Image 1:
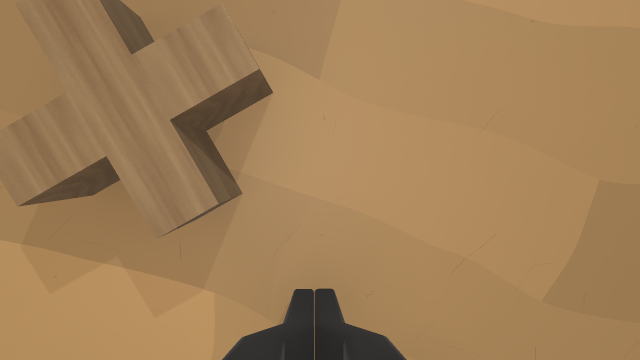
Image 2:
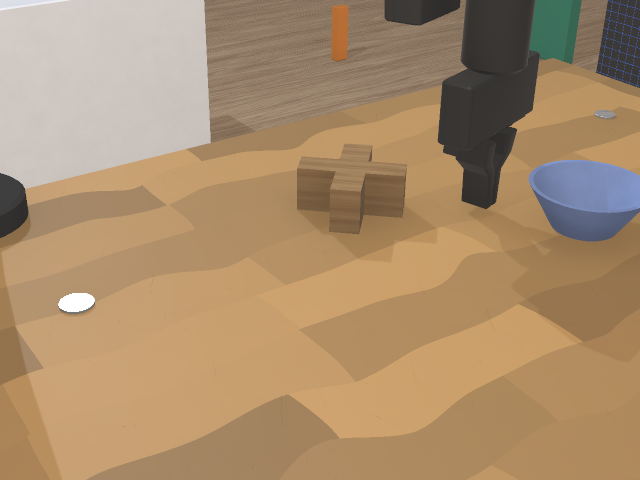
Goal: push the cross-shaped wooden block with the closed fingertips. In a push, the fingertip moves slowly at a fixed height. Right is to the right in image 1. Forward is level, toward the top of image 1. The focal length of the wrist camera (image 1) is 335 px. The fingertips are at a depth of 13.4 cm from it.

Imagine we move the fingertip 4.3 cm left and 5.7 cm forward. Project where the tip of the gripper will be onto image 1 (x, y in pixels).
(203, 172)

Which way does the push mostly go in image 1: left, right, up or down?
up

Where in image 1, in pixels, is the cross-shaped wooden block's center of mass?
(147, 114)

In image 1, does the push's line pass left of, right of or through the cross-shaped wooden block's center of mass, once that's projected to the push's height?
Through it

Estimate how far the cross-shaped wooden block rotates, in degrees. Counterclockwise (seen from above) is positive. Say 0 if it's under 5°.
0
